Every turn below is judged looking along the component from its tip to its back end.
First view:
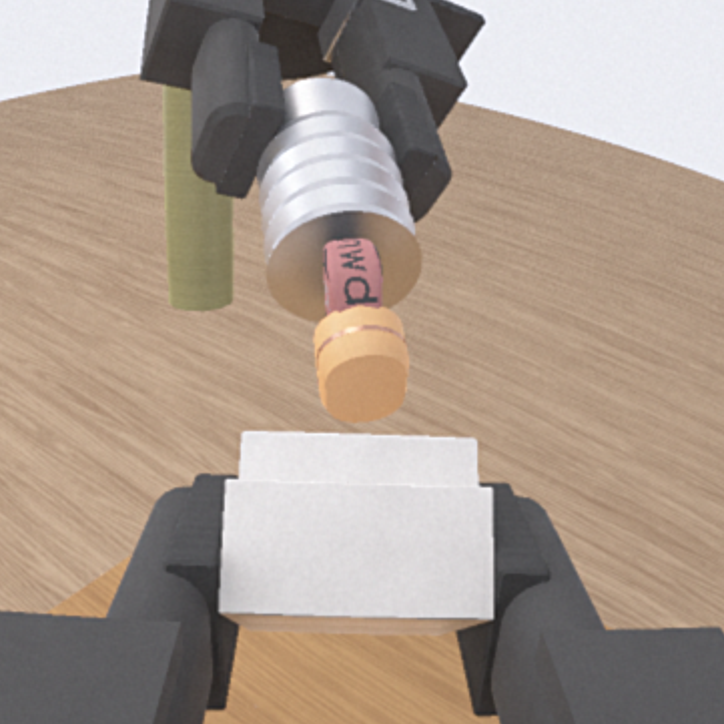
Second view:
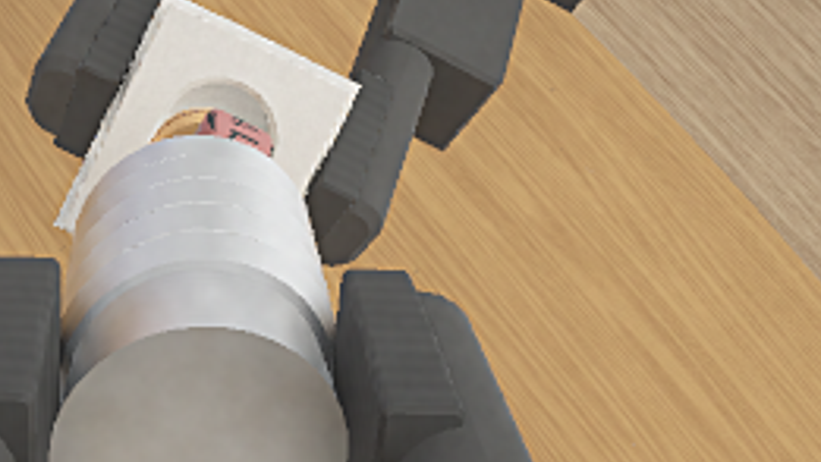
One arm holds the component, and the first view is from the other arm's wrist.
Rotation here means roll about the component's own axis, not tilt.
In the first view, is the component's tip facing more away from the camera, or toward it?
Toward
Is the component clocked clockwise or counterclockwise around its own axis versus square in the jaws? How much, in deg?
Counterclockwise, 25°
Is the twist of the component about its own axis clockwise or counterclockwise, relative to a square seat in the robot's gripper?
Counterclockwise
